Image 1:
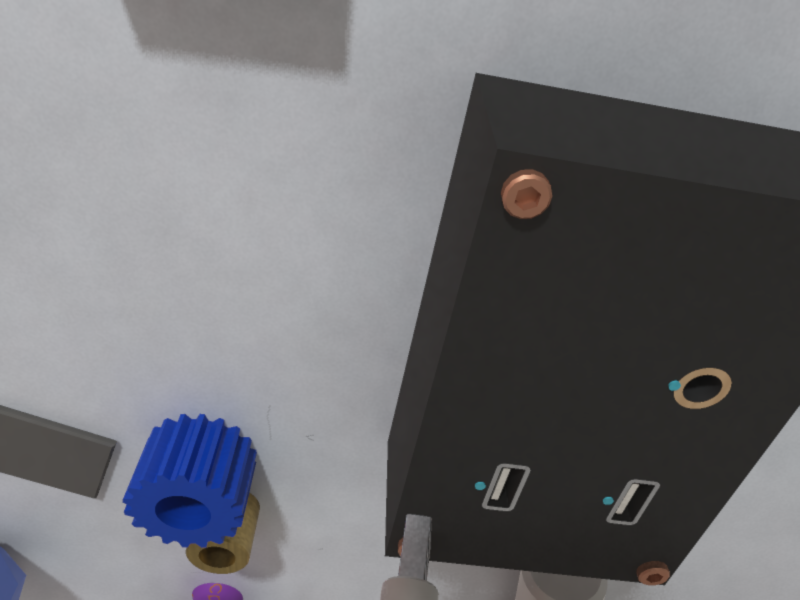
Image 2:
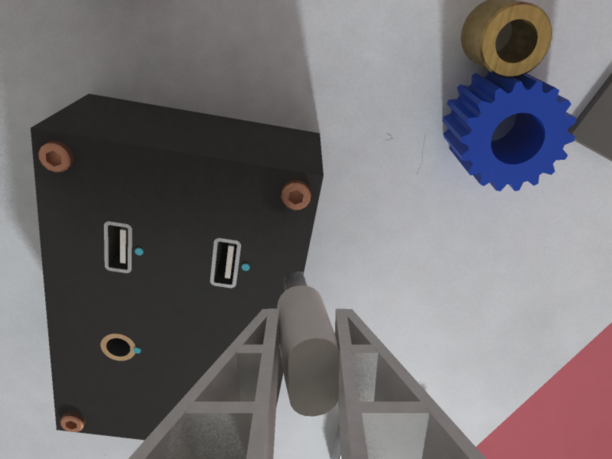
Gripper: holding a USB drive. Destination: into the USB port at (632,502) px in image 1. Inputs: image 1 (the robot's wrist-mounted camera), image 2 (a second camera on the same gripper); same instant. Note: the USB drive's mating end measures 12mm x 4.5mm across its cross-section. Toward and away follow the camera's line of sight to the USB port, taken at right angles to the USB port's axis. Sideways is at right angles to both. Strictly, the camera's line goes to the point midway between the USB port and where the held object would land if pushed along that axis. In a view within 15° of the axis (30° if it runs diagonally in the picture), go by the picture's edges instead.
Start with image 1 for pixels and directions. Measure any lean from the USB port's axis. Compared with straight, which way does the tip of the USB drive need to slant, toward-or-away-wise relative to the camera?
Away from the camera
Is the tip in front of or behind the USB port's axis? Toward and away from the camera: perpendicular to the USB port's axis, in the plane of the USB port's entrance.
in front
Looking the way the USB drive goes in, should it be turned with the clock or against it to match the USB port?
With it
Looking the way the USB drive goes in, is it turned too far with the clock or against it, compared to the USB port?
Against it
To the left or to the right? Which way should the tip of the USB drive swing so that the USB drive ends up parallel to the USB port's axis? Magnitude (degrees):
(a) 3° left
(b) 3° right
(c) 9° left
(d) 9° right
c
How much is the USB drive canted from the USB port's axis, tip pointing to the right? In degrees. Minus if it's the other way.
+9
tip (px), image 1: (419, 530)
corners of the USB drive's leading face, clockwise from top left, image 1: (406, 512), (432, 516), (430, 547), (407, 544)
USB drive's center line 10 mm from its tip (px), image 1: (412, 584)
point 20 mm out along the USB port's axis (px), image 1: (663, 596)
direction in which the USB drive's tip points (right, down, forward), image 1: [0.14, -0.69, 0.71]
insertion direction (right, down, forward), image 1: [0.00, -0.59, 0.80]
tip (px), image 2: (293, 294)
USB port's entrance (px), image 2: (118, 247)
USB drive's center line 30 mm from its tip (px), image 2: (312, 370)
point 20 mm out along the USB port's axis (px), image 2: (87, 294)
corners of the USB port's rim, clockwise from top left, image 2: (107, 224), (128, 227), (127, 270), (108, 267)
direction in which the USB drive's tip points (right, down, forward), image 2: [-0.14, -0.34, 0.93]
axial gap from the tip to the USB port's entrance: 11.1 mm
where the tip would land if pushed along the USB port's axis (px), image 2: (294, 269)
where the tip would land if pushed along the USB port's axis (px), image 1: (418, 481)
